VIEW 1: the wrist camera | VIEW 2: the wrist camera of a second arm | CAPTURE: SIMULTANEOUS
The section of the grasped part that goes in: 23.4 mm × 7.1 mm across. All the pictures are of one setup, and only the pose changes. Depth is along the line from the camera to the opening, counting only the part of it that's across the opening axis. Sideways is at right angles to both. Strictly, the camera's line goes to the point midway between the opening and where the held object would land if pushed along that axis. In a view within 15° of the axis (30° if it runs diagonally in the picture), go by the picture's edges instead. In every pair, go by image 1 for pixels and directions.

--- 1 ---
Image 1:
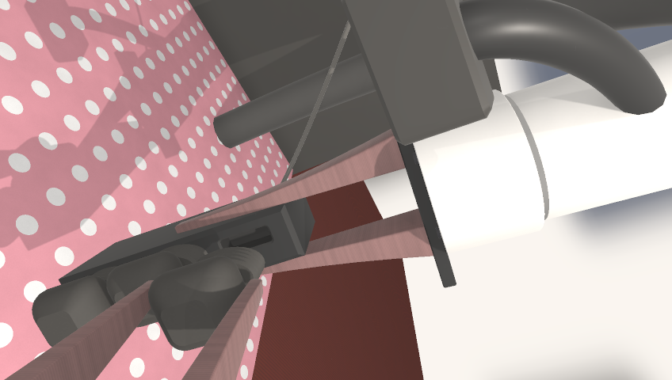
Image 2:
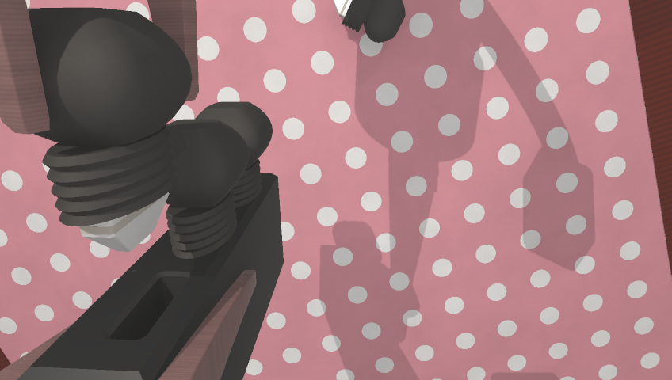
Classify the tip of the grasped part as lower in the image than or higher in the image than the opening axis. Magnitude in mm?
0 mm
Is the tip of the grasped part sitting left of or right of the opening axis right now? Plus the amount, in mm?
0 mm
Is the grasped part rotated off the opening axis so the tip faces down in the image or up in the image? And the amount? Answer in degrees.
0 degrees
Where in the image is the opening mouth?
(245, 241)
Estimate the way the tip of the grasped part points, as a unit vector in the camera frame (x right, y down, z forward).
[0.05, -0.25, 0.97]
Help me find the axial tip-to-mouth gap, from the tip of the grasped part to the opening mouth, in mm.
17 mm

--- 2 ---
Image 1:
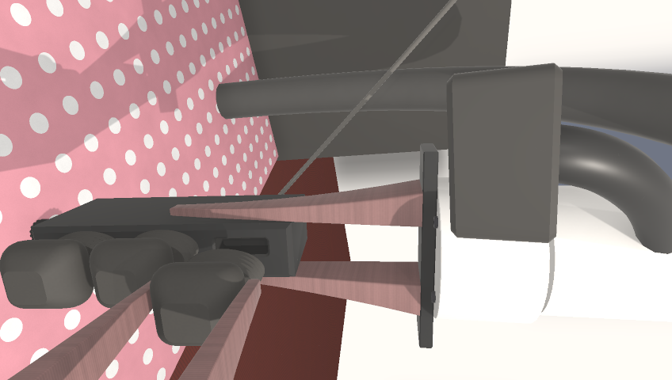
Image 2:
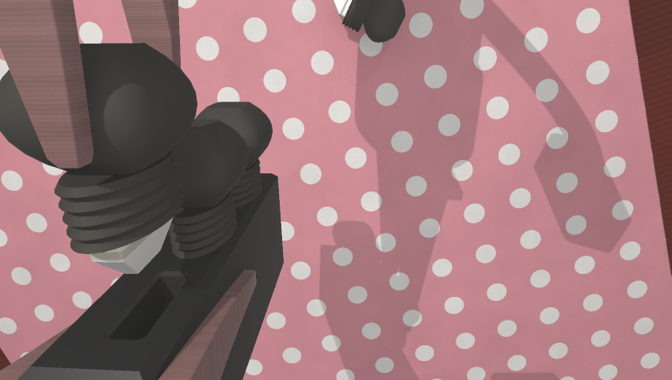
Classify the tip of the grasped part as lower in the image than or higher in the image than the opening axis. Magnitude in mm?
0 mm
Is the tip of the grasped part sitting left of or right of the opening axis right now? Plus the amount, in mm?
0 mm
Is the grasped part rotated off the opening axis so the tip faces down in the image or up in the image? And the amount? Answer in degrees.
0 degrees
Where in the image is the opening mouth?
(240, 247)
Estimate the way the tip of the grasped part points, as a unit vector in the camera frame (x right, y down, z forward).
[0.05, -0.25, 0.97]
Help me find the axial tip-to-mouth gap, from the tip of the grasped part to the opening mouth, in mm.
11 mm

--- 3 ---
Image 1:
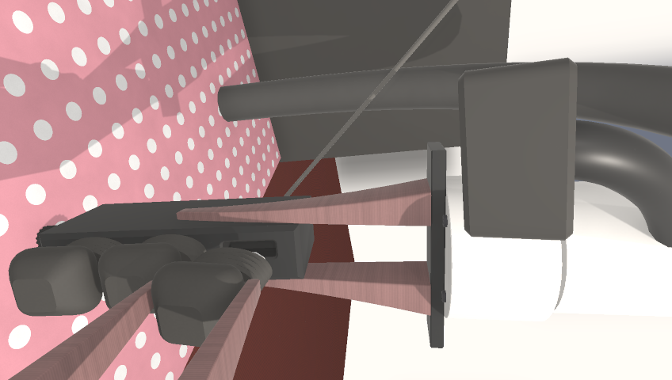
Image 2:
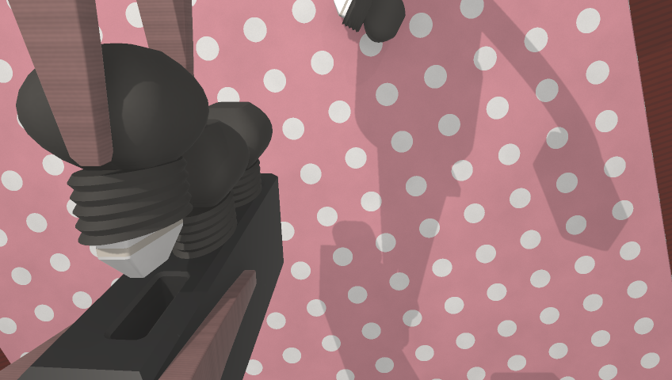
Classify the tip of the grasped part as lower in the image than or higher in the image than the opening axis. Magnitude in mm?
higher, 3 mm
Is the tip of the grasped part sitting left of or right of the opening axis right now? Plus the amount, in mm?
right, 2 mm
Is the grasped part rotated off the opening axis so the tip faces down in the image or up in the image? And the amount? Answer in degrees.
up, 3 degrees
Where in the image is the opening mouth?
(248, 250)
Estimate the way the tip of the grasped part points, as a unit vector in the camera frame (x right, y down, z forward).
[0.20, -0.30, 0.93]
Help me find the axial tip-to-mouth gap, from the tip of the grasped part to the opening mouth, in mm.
11 mm

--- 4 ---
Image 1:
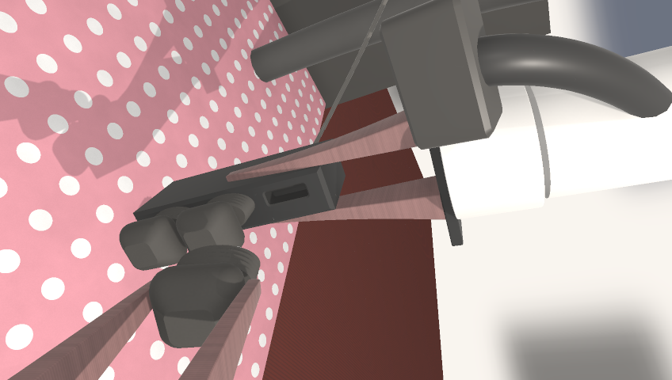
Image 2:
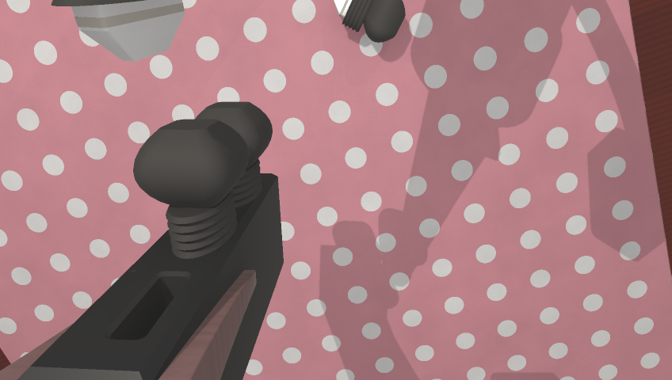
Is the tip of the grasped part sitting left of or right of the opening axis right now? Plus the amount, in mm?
left, 10 mm
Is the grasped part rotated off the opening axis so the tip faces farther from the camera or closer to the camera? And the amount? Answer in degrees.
farther, 8 degrees
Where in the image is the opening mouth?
(285, 194)
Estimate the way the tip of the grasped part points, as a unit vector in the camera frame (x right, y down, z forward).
[-0.03, -0.37, 0.93]
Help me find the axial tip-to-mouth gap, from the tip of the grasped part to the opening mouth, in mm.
57 mm

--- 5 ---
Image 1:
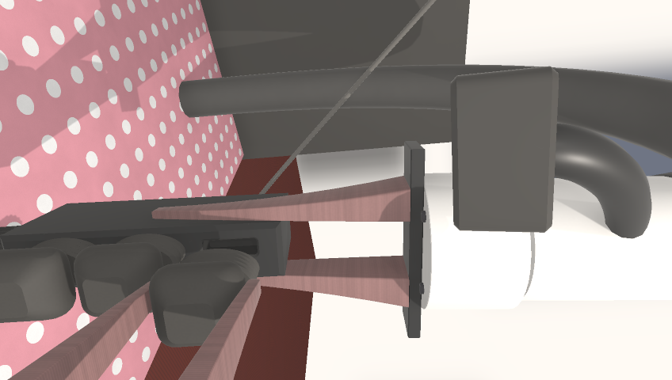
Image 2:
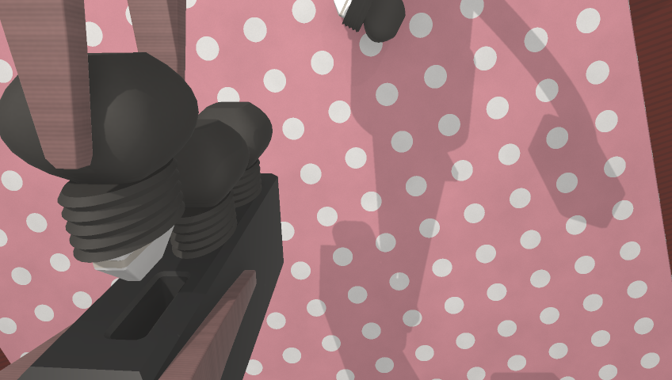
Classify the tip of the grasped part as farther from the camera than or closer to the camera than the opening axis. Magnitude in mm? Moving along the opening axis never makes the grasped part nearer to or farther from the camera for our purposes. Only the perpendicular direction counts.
0 mm
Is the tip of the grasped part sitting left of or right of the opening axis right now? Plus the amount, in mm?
0 mm
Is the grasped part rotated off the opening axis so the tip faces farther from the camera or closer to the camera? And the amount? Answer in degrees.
0 degrees
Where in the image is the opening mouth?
(229, 248)
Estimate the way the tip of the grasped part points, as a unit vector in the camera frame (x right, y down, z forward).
[-0.05, -0.26, 0.96]
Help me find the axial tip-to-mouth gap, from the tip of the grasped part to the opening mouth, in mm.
10 mm
